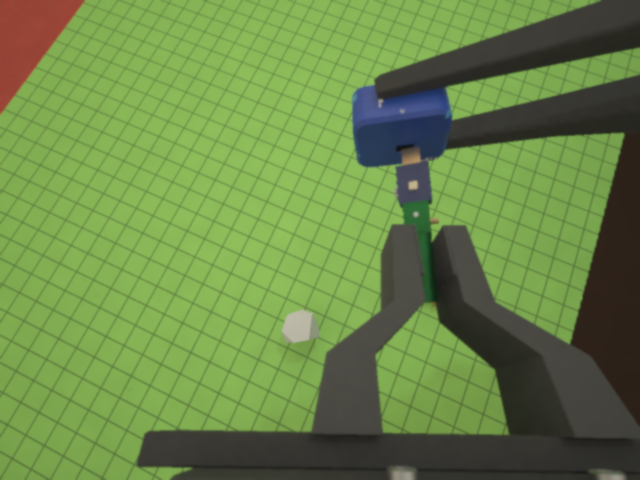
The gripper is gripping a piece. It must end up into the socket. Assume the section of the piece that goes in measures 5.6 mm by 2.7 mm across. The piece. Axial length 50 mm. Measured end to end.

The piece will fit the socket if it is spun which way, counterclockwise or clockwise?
clockwise

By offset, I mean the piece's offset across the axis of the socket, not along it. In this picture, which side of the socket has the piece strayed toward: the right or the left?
It has strayed toward the right.

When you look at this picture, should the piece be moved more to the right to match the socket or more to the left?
left

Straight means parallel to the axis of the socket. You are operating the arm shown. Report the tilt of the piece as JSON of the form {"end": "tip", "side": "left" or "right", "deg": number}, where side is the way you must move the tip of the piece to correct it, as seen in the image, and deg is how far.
{"end": "tip", "side": "left", "deg": 2}

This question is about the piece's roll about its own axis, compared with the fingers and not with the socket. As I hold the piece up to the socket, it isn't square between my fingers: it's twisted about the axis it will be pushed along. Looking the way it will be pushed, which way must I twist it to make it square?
Clockwise

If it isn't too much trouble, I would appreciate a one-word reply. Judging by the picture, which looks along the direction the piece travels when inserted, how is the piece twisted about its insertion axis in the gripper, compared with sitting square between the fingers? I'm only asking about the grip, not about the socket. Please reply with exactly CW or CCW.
CCW

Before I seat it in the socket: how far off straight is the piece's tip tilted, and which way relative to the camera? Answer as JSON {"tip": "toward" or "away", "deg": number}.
{"tip": "toward", "deg": 14}

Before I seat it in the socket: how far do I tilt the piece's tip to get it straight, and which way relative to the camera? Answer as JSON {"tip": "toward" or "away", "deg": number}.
{"tip": "away", "deg": 14}
